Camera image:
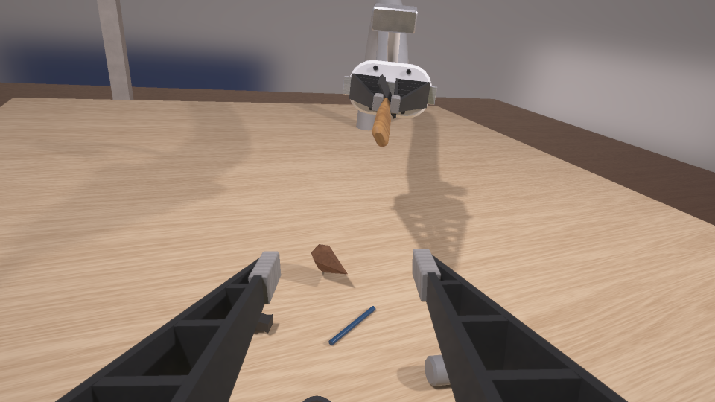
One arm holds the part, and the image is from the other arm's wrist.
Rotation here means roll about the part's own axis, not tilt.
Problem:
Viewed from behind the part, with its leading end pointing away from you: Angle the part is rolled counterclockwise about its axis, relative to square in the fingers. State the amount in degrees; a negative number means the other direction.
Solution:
-32

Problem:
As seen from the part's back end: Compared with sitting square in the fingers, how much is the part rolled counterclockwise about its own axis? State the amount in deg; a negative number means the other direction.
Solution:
-32

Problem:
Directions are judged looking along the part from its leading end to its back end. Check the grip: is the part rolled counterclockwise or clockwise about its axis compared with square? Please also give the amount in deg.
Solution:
counterclockwise, 32°

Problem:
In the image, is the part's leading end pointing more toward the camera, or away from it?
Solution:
toward
